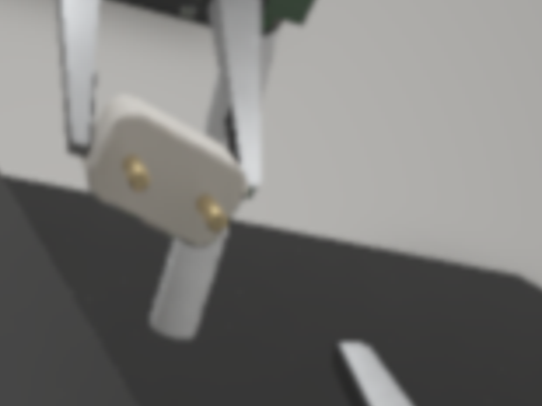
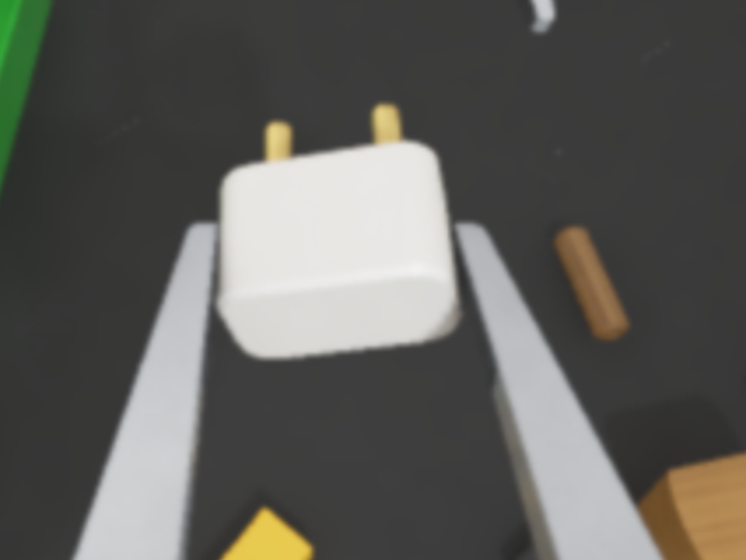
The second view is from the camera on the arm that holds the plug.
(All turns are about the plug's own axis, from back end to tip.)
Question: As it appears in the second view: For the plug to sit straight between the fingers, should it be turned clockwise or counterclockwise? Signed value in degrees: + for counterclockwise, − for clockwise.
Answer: -14
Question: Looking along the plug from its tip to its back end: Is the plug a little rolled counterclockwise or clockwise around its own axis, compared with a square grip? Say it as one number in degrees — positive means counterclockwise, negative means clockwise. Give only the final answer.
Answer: -14
